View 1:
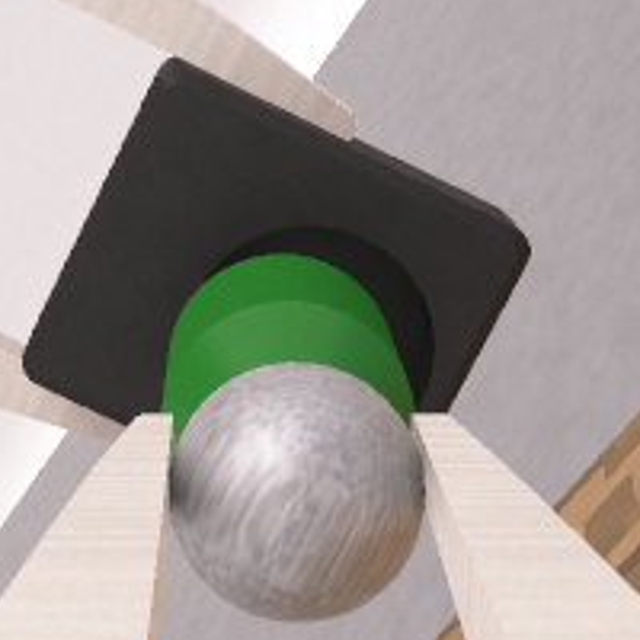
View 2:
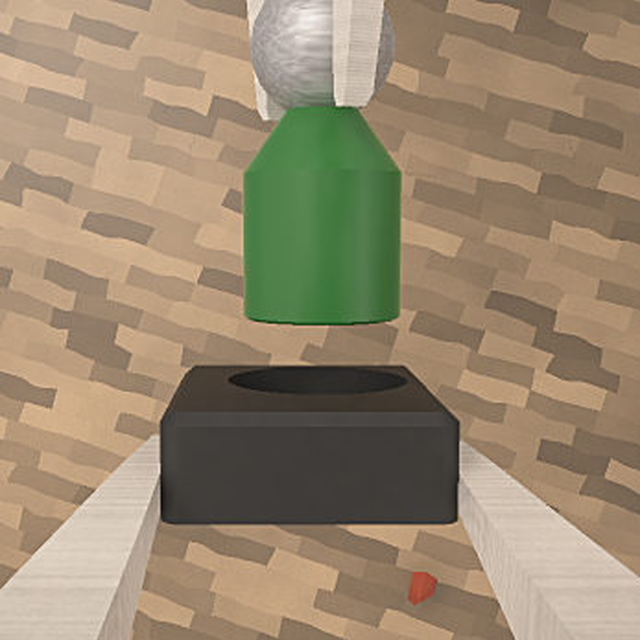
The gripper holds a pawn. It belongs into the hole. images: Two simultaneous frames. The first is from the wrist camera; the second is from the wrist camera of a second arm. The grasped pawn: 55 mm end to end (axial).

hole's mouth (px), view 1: [308, 349]
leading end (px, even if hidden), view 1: [280, 363]
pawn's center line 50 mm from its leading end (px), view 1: [299, 516]
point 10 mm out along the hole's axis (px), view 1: [312, 372]
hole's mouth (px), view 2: [317, 379]
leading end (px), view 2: [321, 317]
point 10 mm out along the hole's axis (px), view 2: [317, 321]
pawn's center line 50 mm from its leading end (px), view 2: [322, 5]
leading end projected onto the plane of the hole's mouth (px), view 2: [321, 383]
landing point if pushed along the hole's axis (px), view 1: [277, 338]
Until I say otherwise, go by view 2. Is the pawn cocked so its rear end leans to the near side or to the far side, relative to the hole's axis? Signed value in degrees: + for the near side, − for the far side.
0
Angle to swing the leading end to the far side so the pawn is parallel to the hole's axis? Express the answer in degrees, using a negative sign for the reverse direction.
0
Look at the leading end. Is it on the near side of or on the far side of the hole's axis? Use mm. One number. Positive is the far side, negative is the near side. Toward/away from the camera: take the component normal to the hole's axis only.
-3.9
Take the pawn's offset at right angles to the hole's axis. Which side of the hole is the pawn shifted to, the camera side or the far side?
The camera side, 3.9 mm.
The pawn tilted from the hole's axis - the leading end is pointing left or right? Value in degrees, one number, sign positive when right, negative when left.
0
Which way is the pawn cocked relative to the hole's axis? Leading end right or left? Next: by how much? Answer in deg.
0°
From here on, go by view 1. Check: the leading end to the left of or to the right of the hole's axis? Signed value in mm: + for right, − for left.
-3.4
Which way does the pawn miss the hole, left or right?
left
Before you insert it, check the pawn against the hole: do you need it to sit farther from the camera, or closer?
Farther
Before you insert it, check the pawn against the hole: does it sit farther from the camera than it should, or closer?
Closer
